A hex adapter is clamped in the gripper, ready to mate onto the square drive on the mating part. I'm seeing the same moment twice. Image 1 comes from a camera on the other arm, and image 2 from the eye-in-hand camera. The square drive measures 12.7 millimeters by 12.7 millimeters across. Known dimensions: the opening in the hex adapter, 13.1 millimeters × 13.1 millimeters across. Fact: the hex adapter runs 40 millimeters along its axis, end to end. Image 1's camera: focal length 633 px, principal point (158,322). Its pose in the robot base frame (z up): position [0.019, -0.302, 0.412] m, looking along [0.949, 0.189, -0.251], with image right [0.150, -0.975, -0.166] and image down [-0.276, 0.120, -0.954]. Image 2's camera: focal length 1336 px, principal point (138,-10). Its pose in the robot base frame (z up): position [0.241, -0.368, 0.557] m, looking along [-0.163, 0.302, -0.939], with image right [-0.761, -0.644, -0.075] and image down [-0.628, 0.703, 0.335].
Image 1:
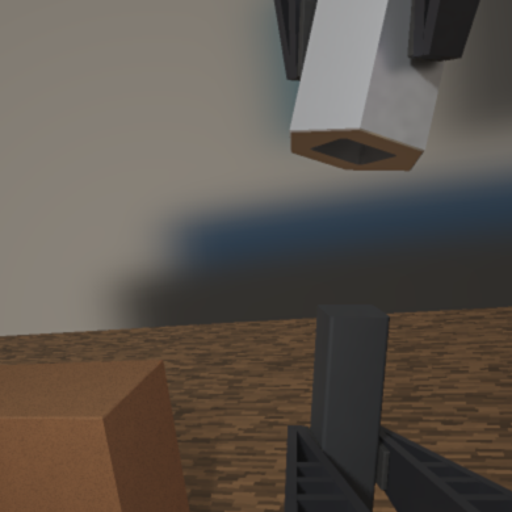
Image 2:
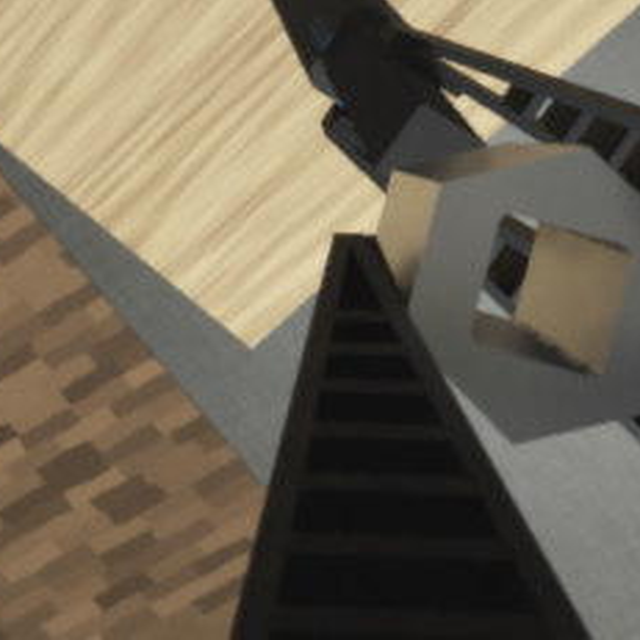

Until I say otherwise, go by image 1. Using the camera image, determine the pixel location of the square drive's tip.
(352,310)
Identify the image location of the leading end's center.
(352,152)
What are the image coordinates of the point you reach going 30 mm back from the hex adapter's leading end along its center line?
(383,8)
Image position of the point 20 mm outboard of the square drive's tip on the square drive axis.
(359,218)
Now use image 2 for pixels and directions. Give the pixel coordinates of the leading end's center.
(476,255)
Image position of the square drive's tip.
(432,158)
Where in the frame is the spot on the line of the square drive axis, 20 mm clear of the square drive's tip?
(463,204)
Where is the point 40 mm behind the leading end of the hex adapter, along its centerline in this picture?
(551,294)
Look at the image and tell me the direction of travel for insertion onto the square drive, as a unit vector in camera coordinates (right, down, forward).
[0.00, -0.19, 0.98]
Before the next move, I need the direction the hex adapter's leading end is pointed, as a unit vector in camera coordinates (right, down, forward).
[0.07, 0.10, 0.99]
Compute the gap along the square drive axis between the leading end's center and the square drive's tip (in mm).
33.4 mm
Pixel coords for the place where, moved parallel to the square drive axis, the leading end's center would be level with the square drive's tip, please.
(422,170)
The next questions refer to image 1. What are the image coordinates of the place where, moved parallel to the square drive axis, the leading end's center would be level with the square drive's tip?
(341,310)
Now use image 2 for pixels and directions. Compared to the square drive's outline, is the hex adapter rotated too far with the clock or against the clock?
against
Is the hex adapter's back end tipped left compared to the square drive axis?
yes
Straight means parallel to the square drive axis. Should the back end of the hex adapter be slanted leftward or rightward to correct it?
It should be slanted rightward.
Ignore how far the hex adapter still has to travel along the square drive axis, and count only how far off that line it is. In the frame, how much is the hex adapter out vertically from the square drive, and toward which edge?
1.9 mm, toward the bottom edge
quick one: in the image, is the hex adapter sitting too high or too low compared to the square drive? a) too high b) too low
b
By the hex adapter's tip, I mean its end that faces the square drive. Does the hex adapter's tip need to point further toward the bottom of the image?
No
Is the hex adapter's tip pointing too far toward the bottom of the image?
Yes
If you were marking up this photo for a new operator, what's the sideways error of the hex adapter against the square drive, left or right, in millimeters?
Left, 1.4 mm
